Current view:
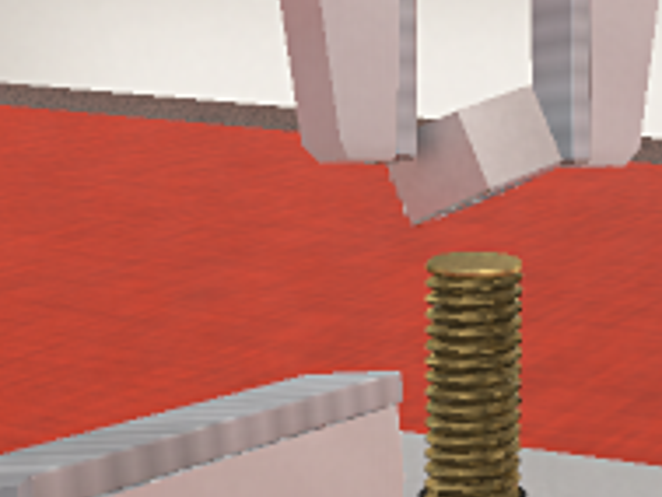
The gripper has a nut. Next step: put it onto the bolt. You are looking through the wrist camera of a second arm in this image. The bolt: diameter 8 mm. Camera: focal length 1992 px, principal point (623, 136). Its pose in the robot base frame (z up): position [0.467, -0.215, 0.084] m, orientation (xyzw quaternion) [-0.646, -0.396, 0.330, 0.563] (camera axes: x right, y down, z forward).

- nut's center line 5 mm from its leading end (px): (462, 139)
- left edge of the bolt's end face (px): (426, 260)
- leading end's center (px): (486, 197)
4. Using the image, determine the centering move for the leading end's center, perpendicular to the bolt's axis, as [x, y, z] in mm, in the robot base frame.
[0.6, -1.3, 0.0]
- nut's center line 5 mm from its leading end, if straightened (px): (487, 135)
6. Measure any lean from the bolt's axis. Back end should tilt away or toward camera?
toward
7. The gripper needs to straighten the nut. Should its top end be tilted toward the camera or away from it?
toward
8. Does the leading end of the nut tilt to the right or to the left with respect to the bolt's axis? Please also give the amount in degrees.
right, 23°
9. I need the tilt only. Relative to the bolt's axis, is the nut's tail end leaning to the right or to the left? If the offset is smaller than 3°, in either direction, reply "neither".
left
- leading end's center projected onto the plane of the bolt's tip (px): (485, 257)
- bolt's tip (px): (474, 260)
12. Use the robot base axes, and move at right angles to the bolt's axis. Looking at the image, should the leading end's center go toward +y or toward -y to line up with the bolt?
-y
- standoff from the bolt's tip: 5 mm
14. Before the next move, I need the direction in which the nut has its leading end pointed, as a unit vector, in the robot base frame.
[0.34, 0.28, -0.90]
